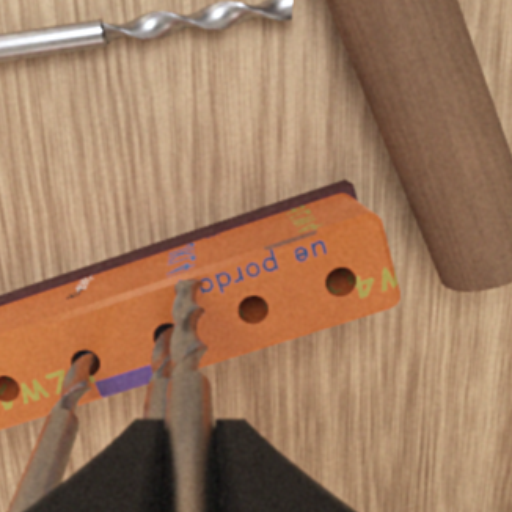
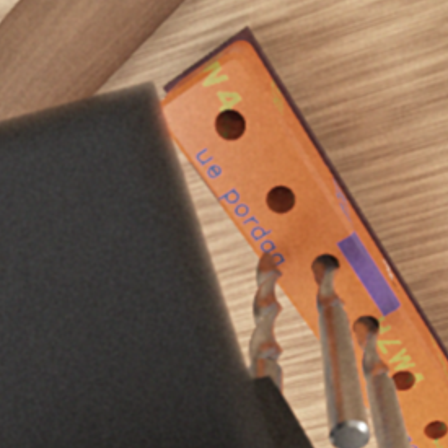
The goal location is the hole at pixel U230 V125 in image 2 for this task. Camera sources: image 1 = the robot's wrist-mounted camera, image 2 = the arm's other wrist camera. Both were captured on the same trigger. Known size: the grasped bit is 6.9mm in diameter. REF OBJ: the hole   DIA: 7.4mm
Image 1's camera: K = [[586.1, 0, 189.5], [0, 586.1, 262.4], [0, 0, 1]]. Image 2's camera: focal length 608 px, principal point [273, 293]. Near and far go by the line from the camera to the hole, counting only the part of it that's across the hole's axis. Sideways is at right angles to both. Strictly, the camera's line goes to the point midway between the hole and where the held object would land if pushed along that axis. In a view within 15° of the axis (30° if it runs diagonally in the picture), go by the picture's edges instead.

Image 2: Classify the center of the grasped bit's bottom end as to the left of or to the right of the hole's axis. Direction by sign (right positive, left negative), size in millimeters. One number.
+14.3

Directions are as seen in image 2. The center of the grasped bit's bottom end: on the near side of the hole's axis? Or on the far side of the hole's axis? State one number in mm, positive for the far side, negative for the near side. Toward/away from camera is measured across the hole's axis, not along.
+32.8

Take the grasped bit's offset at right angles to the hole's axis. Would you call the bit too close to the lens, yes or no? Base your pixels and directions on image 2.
No
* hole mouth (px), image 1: [340, 281]
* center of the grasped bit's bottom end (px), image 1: [188, 285]
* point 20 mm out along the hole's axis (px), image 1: [365, 313]
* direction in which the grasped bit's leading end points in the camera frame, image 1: [0.00, -0.29, 0.96]
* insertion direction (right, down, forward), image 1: [0.00, -0.29, 0.96]
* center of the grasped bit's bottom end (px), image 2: [269, 262]
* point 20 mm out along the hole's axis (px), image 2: [222, 147]
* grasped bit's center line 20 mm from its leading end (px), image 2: [268, 300]
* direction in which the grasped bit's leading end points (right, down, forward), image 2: [0.01, -0.47, 0.88]
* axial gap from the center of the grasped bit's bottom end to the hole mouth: 1.2 mm
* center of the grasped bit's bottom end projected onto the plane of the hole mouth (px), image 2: [269, 260]
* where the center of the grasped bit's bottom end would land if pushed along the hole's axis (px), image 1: [188, 283]
